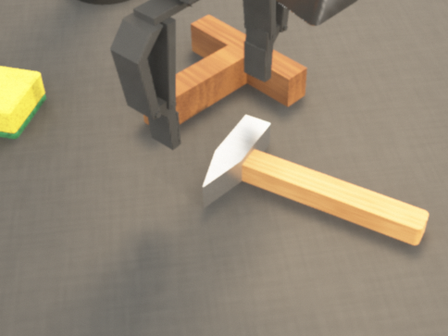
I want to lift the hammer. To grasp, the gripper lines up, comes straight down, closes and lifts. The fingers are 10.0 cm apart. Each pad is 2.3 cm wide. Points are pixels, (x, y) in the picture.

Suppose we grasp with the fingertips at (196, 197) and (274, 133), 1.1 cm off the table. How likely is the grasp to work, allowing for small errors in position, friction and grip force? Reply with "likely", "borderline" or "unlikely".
likely
